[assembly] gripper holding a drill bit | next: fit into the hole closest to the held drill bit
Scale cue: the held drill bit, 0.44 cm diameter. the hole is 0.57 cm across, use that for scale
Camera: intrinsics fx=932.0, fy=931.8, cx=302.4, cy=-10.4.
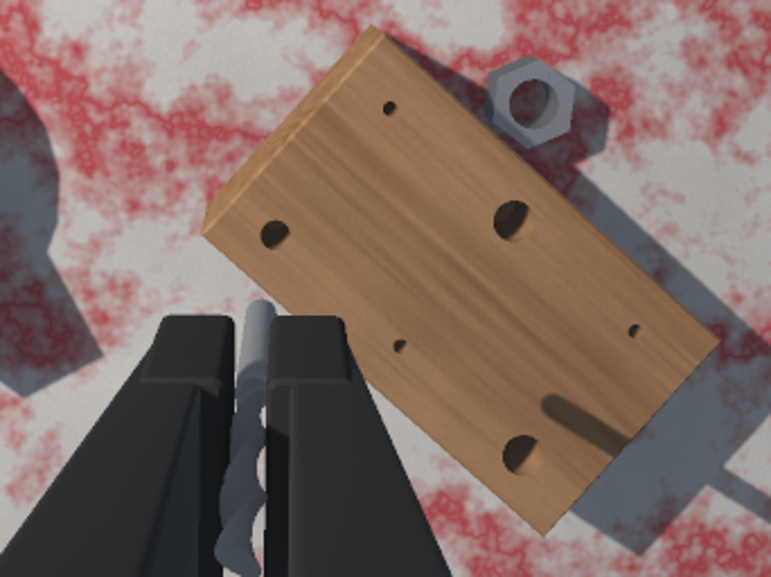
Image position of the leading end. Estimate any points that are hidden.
(261, 313)
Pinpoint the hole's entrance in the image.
(275, 235)
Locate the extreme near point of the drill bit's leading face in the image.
(261, 301)
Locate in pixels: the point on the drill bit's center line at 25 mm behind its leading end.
(253, 392)
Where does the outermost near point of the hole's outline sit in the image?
(275, 220)
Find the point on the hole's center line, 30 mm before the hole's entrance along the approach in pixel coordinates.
(277, 292)
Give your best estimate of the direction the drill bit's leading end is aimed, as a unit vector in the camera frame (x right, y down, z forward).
[-0.01, -0.01, 1.00]
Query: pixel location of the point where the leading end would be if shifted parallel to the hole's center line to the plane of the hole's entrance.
(262, 225)
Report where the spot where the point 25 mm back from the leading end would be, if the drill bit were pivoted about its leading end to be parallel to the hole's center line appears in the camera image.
(260, 396)
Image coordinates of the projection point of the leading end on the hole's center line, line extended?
(278, 325)
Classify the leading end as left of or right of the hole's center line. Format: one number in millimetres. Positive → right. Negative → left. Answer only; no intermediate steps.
-2.5
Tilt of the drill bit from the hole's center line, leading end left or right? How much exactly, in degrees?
1.7 degrees right
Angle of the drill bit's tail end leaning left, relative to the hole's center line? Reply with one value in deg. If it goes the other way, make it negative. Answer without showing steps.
1.7
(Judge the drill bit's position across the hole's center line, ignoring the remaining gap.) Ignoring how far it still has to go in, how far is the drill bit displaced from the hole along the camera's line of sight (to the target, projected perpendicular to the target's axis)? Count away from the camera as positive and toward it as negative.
-1.8 mm
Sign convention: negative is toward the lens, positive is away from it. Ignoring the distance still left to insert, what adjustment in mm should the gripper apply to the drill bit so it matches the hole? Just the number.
1.8
